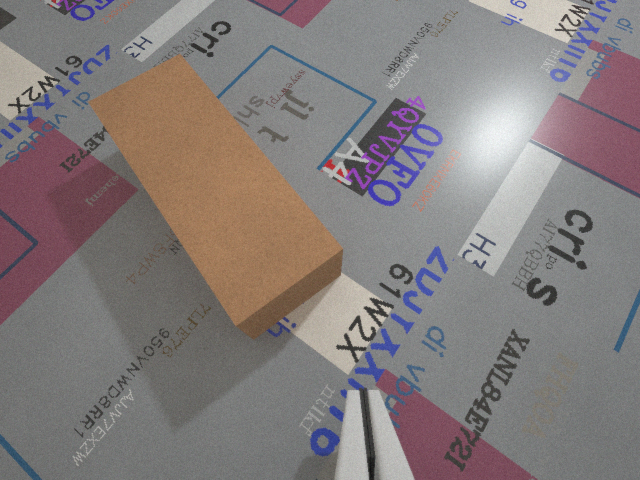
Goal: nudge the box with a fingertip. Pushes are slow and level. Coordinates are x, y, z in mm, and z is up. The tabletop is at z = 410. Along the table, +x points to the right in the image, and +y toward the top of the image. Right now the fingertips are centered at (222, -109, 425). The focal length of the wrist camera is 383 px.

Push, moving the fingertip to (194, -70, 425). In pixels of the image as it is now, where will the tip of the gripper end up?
(277, 279)

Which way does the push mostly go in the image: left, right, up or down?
up

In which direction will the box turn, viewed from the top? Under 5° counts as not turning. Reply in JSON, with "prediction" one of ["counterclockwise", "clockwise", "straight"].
{"prediction": "straight"}

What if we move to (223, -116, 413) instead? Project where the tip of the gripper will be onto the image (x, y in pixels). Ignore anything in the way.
(363, 424)

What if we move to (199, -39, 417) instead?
(297, 212)

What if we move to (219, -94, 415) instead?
(349, 355)
